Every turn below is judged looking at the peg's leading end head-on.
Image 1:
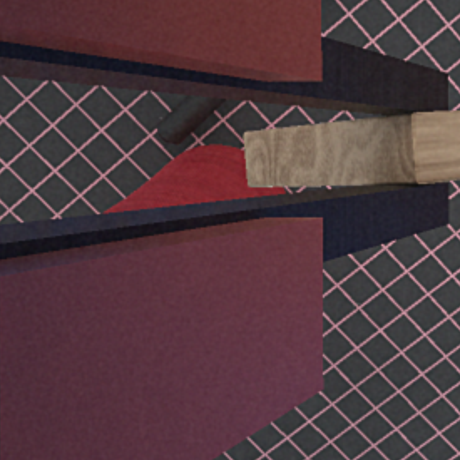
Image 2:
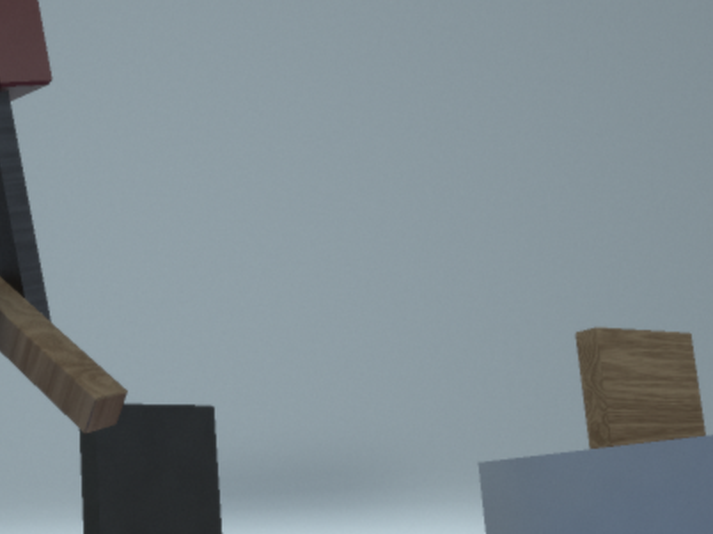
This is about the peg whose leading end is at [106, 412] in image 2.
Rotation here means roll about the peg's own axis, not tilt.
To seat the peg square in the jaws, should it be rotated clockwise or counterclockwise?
Counterclockwise

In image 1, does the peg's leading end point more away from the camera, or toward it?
Away
